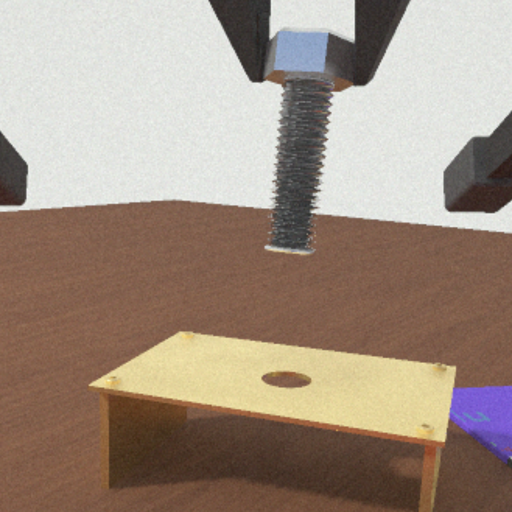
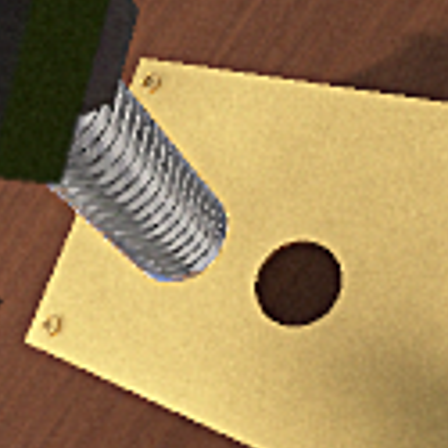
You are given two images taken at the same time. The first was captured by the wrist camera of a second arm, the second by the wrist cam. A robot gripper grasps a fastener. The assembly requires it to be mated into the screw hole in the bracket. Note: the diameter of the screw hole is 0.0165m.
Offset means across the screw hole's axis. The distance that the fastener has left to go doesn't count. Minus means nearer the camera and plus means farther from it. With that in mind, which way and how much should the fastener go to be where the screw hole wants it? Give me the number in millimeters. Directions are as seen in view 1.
+4 mm
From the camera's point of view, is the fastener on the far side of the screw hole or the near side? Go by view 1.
The near side
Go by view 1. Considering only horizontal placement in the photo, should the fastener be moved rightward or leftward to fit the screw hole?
It should be moved rightward.
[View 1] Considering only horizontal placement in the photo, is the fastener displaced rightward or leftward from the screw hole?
It's displaced leftward.
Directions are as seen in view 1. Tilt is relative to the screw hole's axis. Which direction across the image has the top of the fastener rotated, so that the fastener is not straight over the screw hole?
Right
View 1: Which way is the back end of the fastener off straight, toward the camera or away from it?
Away from the camera, by 7°.
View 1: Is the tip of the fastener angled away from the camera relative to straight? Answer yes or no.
no
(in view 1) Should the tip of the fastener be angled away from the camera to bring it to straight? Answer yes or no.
yes
